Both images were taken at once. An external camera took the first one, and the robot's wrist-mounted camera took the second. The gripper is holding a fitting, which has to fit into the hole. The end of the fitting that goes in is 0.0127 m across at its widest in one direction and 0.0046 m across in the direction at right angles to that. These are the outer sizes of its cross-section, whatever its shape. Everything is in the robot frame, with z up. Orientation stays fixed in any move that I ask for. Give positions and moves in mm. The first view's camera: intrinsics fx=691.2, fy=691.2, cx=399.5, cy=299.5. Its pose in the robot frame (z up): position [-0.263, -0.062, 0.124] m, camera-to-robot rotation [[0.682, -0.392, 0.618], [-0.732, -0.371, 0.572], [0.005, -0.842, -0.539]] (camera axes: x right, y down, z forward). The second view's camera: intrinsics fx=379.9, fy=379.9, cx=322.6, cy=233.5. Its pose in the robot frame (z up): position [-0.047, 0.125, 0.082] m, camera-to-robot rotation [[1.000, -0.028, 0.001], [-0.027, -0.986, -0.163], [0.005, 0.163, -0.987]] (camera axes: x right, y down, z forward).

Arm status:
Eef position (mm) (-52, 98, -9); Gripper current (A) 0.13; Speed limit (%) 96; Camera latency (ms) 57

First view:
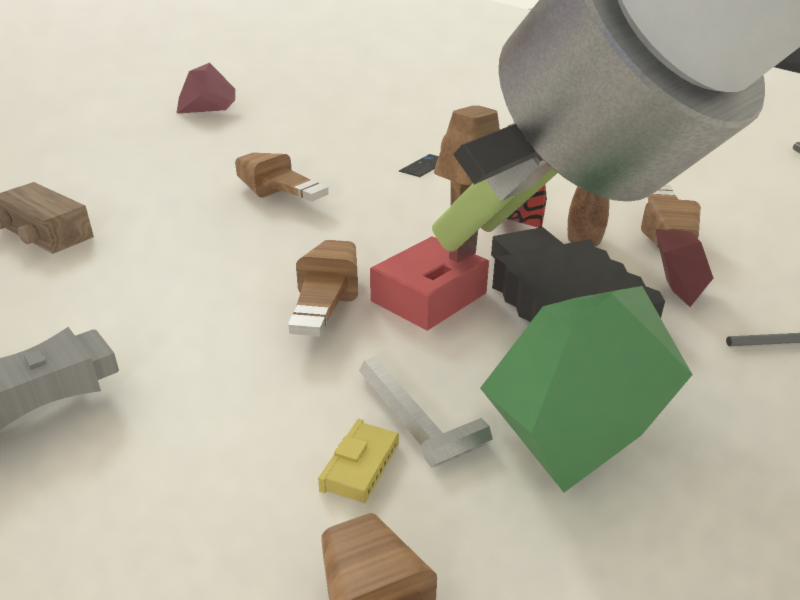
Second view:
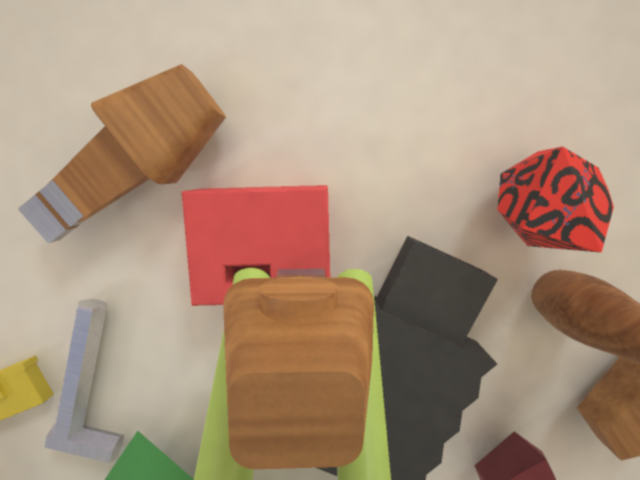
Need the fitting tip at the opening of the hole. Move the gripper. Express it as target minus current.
(-15, 1, -1)
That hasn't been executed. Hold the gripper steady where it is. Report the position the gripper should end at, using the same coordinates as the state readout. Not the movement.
(-52, 98, -9)
